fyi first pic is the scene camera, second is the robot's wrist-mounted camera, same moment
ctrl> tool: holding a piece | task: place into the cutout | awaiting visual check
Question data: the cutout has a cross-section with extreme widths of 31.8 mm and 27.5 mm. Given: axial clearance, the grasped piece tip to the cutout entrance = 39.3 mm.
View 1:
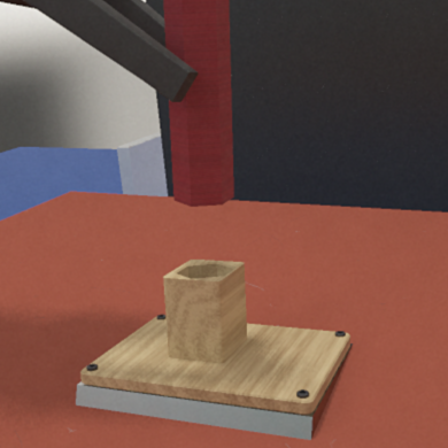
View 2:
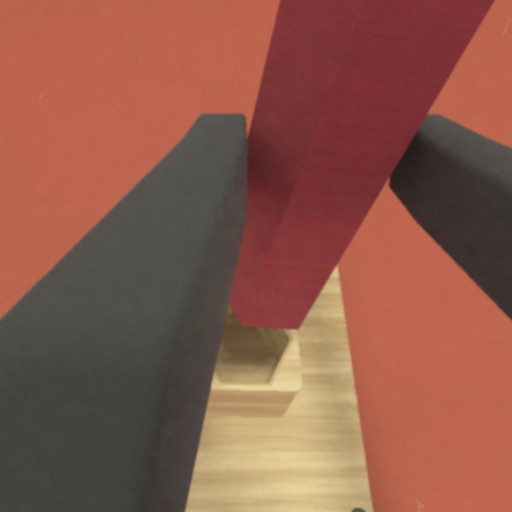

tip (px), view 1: (204, 198)
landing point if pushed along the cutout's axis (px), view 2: (256, 326)
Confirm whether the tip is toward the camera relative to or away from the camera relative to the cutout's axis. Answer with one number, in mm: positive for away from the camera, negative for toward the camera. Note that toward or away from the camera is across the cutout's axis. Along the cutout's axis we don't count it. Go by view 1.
-5.7
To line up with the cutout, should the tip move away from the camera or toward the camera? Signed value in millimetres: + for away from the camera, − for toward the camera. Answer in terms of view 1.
5.7
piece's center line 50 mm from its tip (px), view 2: (310, 178)
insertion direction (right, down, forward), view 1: [0.04, 0.98, 0.20]
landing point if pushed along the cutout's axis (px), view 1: (208, 272)
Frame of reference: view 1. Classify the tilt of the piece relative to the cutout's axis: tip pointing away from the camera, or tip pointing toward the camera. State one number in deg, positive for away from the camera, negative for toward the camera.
6
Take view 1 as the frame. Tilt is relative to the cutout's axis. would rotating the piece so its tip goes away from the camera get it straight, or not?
no
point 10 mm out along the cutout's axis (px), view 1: (203, 251)
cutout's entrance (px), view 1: (204, 269)
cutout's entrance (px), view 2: (243, 337)
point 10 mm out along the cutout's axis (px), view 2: (245, 328)
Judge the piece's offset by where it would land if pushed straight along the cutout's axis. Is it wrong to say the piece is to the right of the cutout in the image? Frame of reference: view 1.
No
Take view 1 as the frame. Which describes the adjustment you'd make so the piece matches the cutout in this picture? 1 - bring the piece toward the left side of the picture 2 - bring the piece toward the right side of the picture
1
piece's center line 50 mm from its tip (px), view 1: (200, 100)
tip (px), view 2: (267, 281)
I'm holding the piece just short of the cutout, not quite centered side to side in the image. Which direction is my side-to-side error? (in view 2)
Rightward.
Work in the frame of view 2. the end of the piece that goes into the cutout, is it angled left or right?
left
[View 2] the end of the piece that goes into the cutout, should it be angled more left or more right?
right
